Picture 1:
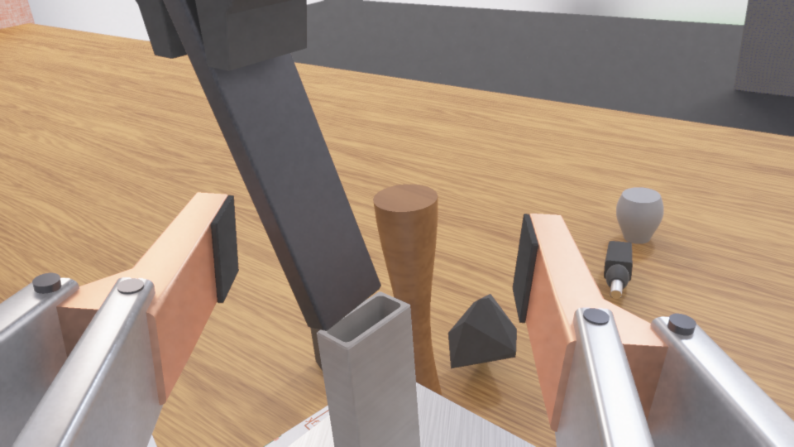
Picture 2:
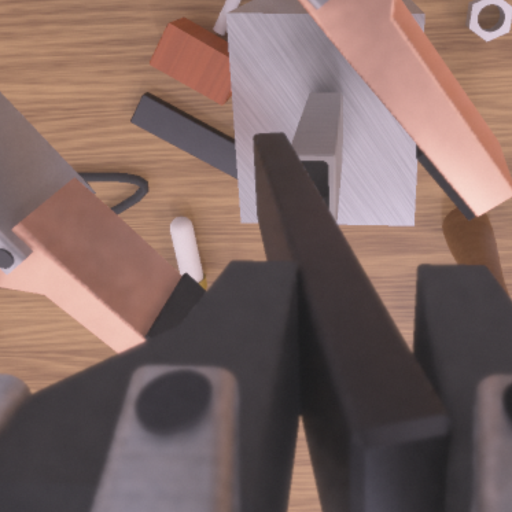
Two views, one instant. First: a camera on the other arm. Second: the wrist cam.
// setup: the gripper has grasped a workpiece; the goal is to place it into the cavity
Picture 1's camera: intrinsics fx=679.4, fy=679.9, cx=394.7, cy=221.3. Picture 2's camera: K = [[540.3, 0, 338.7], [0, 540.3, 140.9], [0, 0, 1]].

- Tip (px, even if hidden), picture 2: (270, 175)
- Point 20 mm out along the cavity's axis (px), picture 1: (356, 245)
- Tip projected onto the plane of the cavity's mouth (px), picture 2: (279, 154)

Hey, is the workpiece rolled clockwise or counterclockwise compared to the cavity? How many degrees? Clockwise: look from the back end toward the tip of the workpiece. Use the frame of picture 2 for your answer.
0°
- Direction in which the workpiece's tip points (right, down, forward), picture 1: [0.33, 0.88, 0.34]

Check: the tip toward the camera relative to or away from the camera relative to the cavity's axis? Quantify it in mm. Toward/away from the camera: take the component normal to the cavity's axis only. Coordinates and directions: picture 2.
Toward, 9 mm

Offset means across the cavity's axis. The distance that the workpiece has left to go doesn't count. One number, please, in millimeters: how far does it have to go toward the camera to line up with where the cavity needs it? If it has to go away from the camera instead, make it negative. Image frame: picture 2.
-9 mm

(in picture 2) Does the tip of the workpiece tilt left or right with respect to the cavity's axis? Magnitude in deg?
Left, 13°

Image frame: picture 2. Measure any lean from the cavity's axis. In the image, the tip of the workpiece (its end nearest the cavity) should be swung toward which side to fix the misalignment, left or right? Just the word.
right
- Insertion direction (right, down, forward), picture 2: [0.04, -0.34, 0.94]
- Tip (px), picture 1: (346, 308)
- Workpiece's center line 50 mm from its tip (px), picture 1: (255, 89)

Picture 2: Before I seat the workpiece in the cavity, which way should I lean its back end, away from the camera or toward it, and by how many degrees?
Away from the camera, by 10 degrees.

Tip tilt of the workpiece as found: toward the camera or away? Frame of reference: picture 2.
As found, the tip is tilted 10° away from the camera.
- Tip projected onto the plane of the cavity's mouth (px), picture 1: (352, 352)

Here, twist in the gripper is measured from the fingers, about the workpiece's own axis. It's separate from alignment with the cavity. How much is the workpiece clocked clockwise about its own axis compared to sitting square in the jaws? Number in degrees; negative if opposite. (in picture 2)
-1
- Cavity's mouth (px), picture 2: (311, 199)
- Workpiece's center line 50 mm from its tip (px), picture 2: (316, 304)
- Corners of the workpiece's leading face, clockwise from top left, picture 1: (311, 327), (364, 286), (379, 289), (326, 331)
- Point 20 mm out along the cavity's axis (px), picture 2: (303, 244)

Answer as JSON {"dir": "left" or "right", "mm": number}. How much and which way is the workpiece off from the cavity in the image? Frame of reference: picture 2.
{"dir": "left", "mm": 10}
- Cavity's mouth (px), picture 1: (364, 317)
